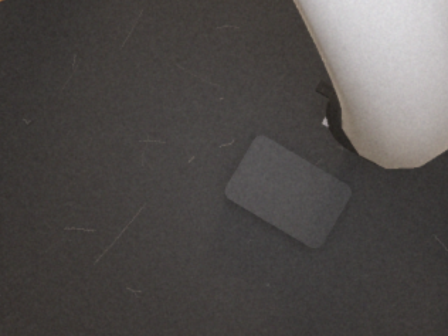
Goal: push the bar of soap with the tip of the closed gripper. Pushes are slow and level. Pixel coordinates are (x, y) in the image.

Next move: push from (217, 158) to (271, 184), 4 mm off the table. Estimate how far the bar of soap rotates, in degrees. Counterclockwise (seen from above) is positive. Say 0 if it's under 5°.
0
